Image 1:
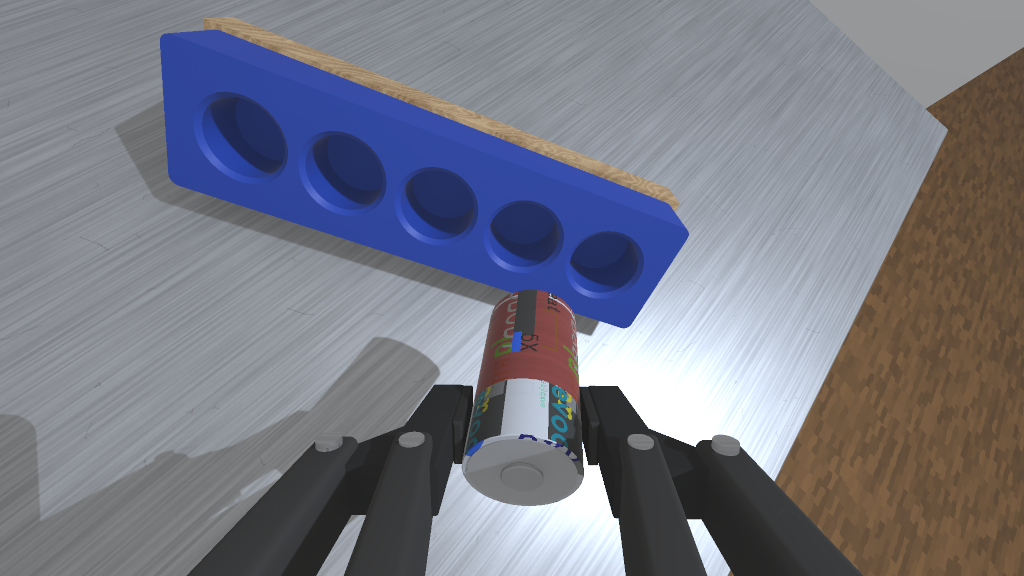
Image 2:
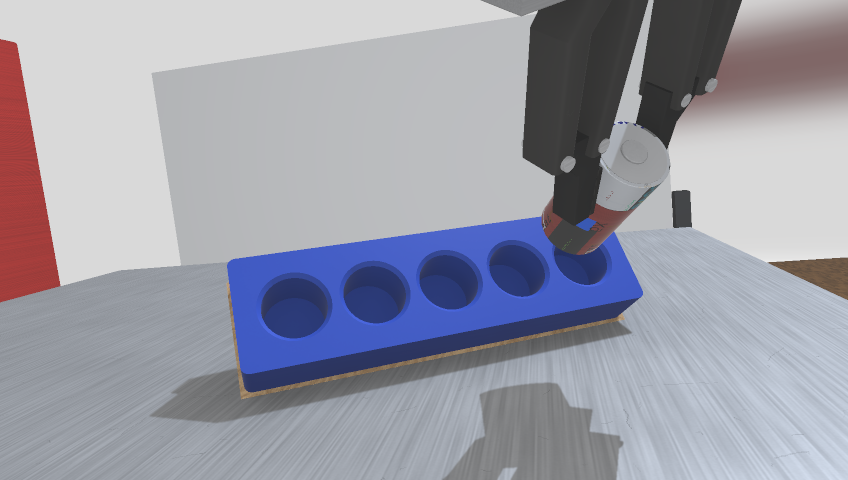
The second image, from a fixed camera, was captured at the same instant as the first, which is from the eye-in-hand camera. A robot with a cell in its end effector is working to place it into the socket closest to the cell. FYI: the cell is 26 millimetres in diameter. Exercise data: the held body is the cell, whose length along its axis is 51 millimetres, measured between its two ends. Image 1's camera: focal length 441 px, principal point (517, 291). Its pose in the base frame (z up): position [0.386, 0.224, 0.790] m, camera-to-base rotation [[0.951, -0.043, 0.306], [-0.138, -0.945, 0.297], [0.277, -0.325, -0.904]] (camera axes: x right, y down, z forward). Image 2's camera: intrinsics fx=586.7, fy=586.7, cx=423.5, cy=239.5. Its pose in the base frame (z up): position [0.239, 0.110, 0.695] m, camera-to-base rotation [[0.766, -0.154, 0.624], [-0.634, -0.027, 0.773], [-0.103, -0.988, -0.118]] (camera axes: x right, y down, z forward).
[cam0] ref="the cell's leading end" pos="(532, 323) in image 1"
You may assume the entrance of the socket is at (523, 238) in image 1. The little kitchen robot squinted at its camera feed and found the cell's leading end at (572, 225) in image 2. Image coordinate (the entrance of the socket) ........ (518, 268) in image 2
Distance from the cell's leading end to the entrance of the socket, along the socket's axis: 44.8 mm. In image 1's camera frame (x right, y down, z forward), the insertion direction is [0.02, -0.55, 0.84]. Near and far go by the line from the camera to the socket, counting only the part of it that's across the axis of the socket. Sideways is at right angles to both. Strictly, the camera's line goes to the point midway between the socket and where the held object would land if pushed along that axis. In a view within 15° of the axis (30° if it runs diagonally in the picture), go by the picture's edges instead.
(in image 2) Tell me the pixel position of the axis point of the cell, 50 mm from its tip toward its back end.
(633, 153)
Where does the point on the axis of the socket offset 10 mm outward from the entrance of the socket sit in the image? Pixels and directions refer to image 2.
(525, 258)
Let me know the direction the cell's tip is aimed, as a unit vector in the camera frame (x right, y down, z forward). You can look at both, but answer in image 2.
[-0.17, 0.45, 0.88]
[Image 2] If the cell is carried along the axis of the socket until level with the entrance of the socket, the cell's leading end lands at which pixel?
(532, 276)
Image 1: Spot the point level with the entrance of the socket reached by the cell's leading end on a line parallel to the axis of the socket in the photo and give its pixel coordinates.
(531, 253)
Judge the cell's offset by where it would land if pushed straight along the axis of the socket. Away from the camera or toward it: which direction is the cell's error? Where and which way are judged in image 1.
Away from the camera.
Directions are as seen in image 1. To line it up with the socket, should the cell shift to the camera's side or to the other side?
the camera's side
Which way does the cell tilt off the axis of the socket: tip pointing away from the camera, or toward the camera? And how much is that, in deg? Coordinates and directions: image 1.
Toward, 2 degrees
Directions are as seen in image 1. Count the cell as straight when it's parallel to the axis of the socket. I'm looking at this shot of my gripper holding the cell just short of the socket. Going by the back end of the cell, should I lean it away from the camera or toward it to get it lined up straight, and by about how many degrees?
Toward the camera, 2°
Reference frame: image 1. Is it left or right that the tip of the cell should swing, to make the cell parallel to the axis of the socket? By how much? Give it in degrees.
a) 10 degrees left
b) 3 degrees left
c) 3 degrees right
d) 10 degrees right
b
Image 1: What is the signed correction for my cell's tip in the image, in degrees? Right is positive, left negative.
-3°
